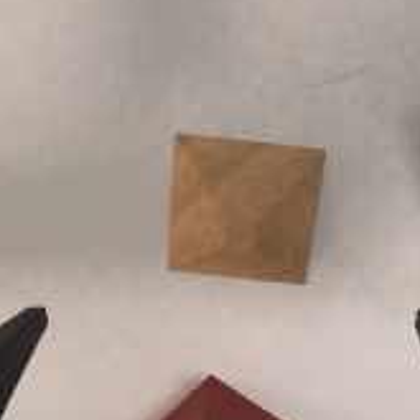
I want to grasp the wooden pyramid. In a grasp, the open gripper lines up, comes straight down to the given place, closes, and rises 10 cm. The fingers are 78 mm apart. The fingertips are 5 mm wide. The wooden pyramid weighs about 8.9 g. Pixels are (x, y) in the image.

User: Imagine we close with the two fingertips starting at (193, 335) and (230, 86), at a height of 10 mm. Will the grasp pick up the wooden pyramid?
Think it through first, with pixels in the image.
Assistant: Way in: clear.
The fingers overlap it by 6 mm from their tips.
They meet a corner or a slope.
That's too steep for friction to hold.
Answer: No
